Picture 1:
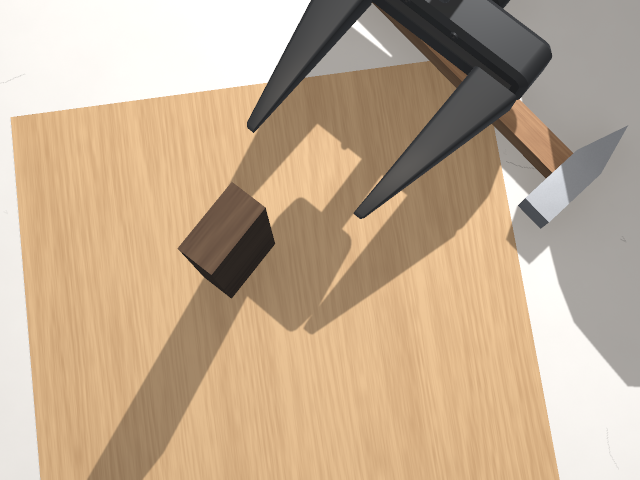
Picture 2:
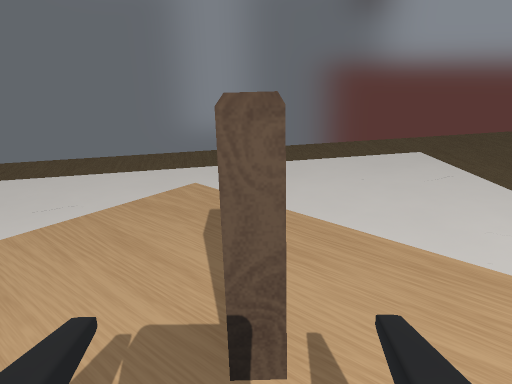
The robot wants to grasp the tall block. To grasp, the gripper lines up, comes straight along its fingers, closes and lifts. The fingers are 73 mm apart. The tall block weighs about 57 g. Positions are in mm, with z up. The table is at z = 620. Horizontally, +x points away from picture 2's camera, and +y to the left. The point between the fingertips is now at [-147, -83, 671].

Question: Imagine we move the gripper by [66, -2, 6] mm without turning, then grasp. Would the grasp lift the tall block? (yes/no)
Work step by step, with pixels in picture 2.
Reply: Open fingertips: [157, 211] and [339, 208]
Their height above the table: 57 mm
Way in: clear.
The fingers overlap it by 30 mm from their tips.
Width at the pads: 21 mm
Once gripped, the pads press on it head-on.
Weight: about 57 g
Center of mass: [254, 232]
The pads can hold that.
Answer: yes

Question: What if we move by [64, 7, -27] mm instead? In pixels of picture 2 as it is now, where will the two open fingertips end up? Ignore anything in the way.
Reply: [142, 287] and [314, 285]

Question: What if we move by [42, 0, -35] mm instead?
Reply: [148, 336] and [340, 334]

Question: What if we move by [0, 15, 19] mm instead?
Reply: [26, 258] and [319, 254]

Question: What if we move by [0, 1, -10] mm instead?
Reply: [97, 352] and [368, 351]
